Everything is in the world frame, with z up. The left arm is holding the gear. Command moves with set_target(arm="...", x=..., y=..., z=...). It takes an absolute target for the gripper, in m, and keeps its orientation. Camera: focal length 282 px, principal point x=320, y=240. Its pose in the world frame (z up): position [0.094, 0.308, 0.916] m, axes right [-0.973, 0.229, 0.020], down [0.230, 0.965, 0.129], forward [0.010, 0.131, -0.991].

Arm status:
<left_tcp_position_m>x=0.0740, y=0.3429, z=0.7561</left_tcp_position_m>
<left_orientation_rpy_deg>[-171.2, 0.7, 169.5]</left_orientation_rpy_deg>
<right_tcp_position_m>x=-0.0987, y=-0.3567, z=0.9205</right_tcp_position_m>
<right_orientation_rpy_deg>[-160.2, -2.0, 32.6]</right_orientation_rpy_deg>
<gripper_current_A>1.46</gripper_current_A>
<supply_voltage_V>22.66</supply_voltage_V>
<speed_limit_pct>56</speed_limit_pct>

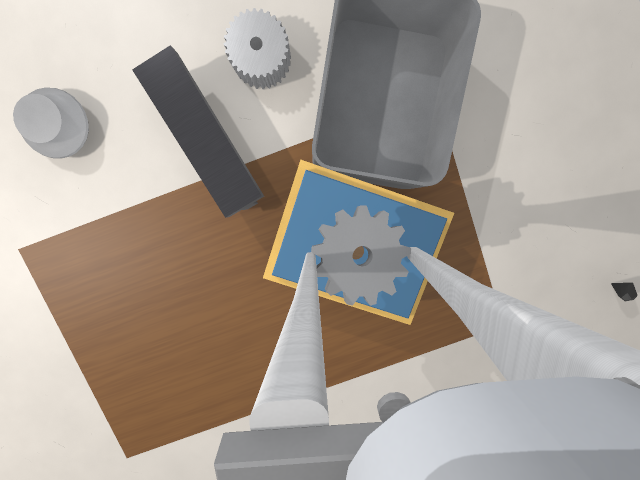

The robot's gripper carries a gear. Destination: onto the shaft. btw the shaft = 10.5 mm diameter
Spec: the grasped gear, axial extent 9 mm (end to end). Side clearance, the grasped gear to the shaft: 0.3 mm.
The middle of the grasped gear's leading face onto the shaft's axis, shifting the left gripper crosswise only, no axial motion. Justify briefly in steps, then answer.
Now at x=0.0740, y=0.3429, z=0.7561
Move by x=0.0000, y=-0.0001, z=0.0000
x: 0.0740 + 0.0000 = 0.0740
y: 0.3429 - 0.0001 = 0.3428
z: 0.7561 + 0.0000 = 0.7561
So: set_target(arm="left", x=0.0740, y=0.3428, z=0.7561)
